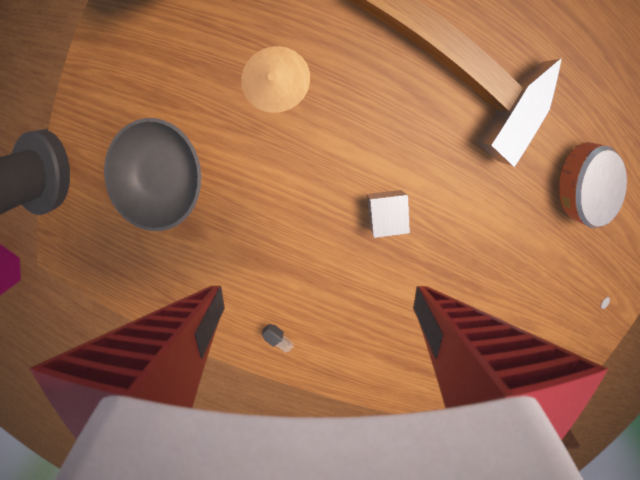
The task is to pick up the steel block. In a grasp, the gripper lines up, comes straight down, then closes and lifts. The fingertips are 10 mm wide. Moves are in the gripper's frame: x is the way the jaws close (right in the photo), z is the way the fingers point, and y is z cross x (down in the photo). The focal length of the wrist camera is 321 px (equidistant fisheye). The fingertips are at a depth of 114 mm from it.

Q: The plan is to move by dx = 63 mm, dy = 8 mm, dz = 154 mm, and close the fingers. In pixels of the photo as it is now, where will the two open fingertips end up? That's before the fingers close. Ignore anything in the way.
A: (352, 207) and (434, 208)

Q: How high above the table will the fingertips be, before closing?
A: 7 mm

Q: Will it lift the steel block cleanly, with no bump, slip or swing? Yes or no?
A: Yes
